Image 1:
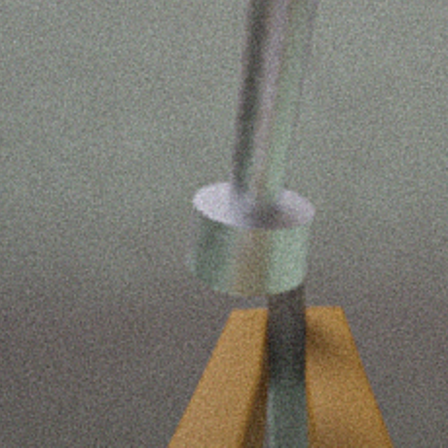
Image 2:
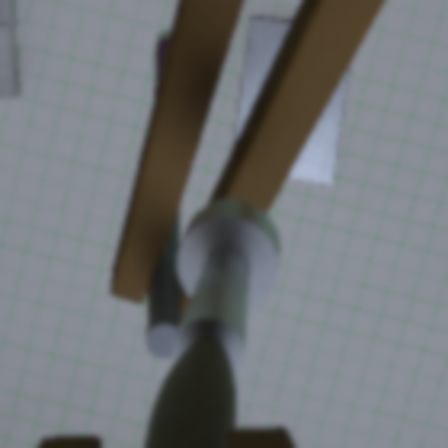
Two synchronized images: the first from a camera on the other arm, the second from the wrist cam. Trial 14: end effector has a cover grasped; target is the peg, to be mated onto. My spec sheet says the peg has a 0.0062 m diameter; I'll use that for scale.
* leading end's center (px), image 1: [246, 266]
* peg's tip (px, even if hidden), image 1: [284, 224]
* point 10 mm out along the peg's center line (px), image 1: [282, 161]
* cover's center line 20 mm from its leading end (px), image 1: [266, 113]
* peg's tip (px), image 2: [164, 341]
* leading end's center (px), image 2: [232, 245]
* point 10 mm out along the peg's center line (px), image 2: [164, 377]
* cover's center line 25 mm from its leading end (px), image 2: [216, 316]
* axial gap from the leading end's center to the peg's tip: 2.3 mm
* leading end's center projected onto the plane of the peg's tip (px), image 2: [231, 239]
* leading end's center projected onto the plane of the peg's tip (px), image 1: [246, 283]

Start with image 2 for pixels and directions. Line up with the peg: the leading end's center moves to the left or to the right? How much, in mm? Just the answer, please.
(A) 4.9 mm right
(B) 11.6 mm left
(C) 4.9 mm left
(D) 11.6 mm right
B

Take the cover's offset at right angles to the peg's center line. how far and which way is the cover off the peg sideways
11.6 mm right

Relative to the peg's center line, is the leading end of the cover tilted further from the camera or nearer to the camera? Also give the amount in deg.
further, 5°

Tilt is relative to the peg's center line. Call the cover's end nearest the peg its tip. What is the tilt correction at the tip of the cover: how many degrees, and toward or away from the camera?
5° toward the camera

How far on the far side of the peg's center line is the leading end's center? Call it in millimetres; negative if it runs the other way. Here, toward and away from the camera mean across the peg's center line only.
-17.4

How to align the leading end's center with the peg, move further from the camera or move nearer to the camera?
further
